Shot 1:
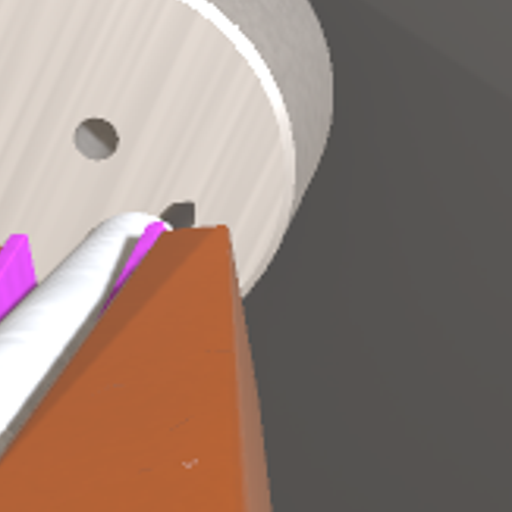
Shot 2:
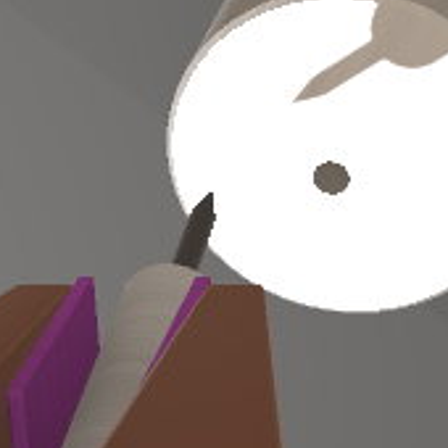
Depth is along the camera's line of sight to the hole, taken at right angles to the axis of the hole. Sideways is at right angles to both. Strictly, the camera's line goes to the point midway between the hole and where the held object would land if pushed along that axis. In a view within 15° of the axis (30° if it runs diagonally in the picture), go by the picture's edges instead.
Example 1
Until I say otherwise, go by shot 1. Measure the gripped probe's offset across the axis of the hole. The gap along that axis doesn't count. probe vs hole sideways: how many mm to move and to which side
9.7 mm, left

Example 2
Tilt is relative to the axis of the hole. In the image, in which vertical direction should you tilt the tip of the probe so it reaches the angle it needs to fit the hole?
Up

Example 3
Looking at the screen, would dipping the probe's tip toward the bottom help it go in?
No

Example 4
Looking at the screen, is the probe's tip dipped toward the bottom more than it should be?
Yes

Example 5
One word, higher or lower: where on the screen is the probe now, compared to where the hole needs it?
lower
